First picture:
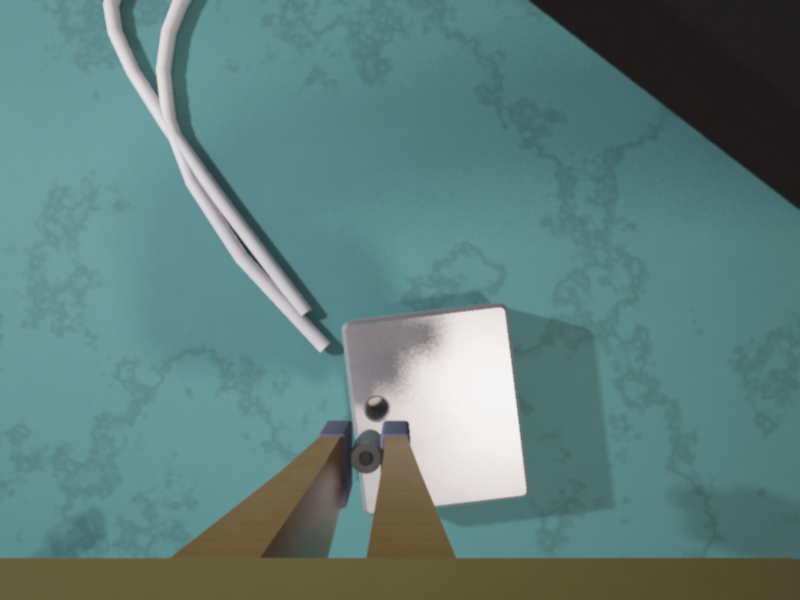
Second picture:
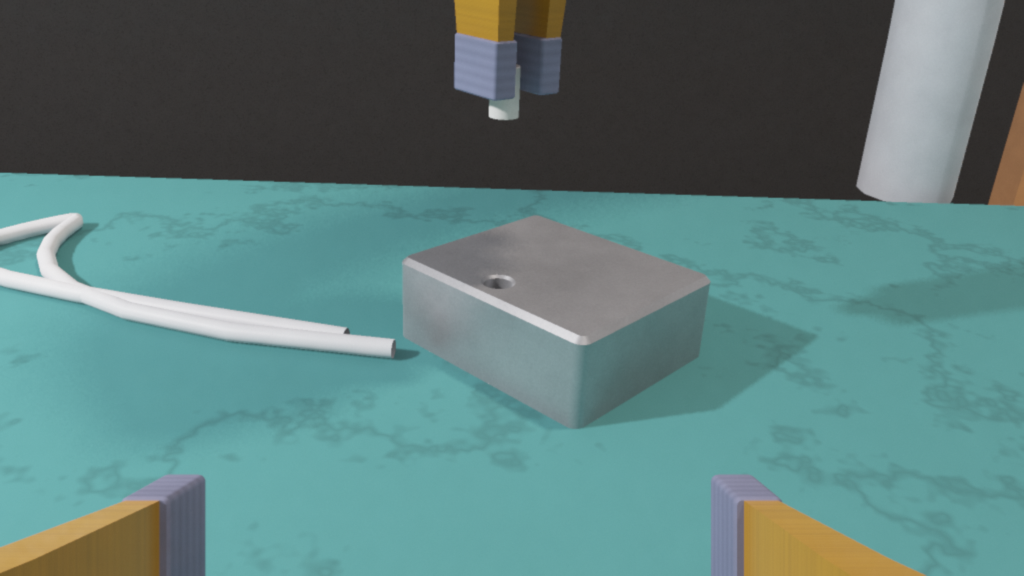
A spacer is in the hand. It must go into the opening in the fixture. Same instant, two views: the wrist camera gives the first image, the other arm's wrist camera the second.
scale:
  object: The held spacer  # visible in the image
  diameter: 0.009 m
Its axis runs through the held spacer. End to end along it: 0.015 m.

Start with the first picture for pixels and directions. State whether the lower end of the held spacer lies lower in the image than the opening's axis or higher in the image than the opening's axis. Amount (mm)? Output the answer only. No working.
0.8 mm higher

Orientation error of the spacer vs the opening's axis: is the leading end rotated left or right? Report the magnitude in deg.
0 deg
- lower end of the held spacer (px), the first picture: (369, 443)
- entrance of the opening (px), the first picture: (377, 408)
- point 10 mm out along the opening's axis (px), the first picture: (375, 414)
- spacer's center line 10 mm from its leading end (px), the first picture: (367, 452)
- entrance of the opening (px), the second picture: (498, 281)
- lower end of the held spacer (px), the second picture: (503, 116)
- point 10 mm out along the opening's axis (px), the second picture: (499, 253)
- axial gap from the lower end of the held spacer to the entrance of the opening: 54.8 mm
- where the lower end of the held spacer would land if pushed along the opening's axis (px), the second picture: (497, 280)
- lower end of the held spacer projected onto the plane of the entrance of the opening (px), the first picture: (377, 407)
